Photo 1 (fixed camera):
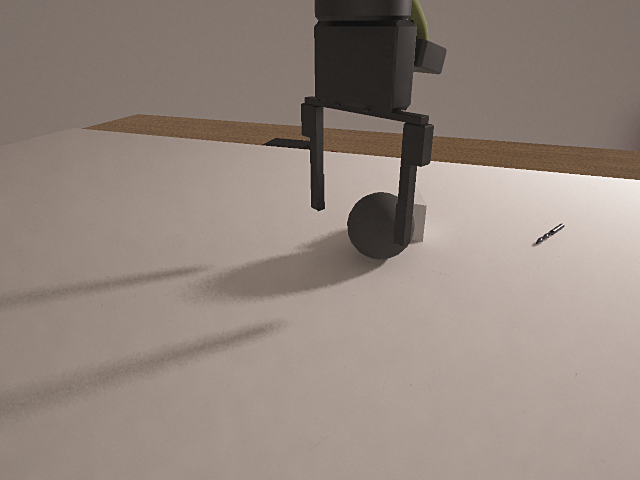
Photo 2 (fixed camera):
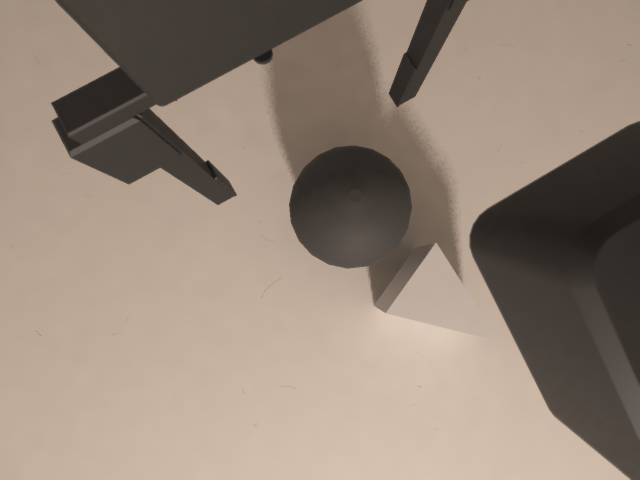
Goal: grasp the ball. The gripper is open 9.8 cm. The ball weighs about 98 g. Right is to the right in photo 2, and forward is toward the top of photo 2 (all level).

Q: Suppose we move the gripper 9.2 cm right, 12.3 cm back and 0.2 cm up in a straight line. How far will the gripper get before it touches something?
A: All the way
